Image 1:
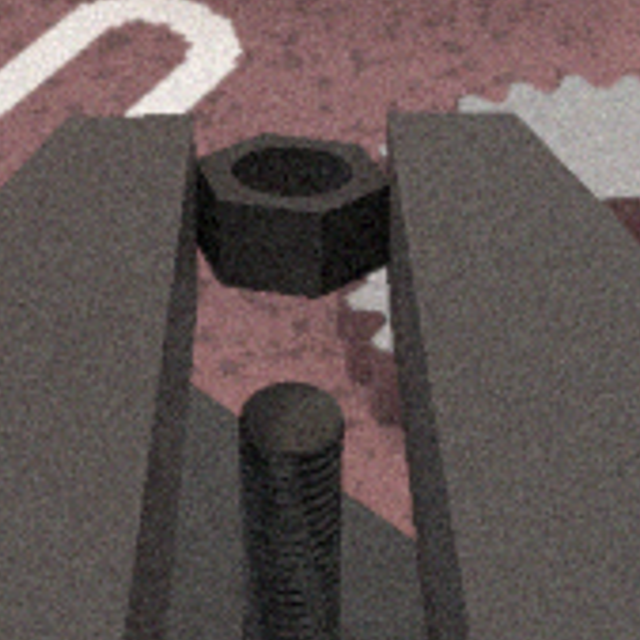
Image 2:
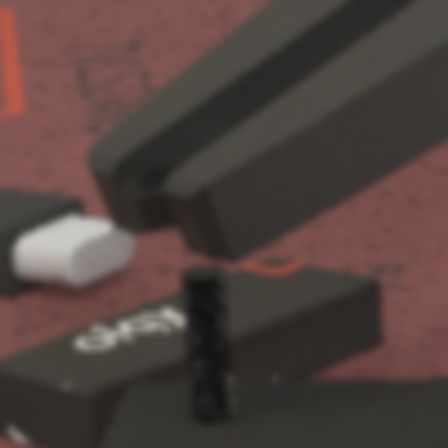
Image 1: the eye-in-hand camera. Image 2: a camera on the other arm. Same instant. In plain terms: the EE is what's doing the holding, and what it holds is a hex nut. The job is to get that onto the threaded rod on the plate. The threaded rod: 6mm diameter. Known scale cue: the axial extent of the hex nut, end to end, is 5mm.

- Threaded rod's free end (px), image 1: (291, 415)
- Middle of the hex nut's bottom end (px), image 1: (289, 257)
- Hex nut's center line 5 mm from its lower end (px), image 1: (292, 172)
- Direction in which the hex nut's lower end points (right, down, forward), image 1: [-0.02, 0.97, 0.23]
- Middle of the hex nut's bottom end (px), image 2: (173, 214)
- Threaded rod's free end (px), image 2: (201, 270)
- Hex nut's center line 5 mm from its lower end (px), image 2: (162, 178)
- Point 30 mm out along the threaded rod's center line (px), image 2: (185, 33)
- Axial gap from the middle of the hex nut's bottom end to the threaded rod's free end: 8.1 mm
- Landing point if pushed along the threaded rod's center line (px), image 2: (178, 277)
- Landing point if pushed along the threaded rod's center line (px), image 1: (289, 369)
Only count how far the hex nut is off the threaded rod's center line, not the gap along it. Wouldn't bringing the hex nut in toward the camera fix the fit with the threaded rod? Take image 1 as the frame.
Yes
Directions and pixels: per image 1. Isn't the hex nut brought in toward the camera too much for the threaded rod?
No
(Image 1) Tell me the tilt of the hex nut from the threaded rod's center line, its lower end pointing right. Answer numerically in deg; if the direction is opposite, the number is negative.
-1
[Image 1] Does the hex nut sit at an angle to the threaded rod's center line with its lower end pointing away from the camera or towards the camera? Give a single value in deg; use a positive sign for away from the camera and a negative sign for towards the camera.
-14
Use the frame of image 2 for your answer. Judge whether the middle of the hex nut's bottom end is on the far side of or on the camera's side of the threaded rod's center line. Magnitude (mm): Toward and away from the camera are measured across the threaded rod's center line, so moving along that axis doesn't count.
Camera's side, 2.2 mm
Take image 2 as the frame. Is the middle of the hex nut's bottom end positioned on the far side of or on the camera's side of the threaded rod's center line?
Camera's side
